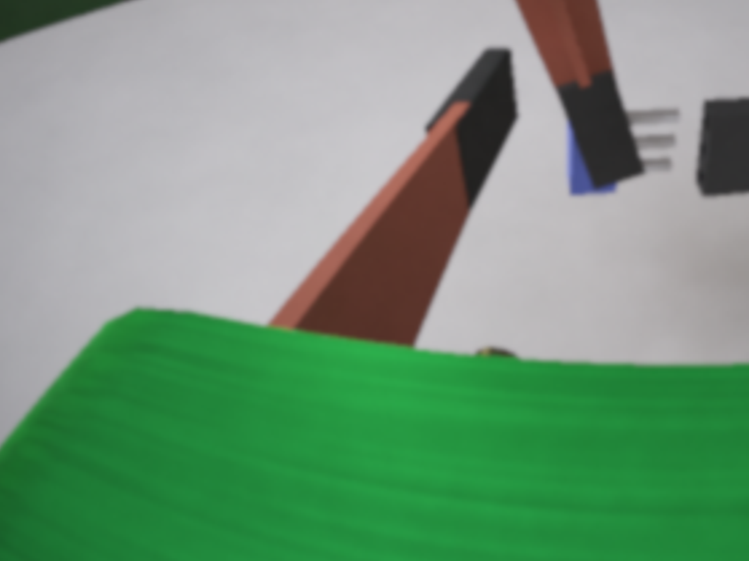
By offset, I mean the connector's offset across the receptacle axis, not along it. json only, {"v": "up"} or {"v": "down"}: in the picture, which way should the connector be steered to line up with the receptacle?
{"v": "down"}
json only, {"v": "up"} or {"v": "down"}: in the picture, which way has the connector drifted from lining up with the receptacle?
{"v": "up"}
